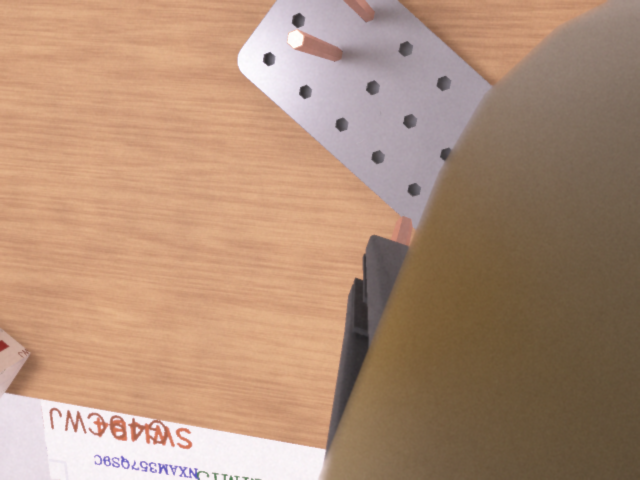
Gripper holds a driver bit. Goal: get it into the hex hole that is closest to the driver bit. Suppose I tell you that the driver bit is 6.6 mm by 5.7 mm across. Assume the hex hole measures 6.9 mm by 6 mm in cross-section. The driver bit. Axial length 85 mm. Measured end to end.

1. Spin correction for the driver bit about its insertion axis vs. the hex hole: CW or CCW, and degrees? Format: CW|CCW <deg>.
CW 22
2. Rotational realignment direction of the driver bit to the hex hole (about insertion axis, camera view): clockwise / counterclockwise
clockwise
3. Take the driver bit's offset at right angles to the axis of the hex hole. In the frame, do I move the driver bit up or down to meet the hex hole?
up
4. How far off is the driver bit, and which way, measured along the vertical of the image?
4.5 mm toward the bottom
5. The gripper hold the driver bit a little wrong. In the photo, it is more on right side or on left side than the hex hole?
Left side
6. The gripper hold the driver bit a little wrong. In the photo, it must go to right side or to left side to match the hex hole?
Right side
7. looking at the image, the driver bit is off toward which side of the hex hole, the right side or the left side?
the left side
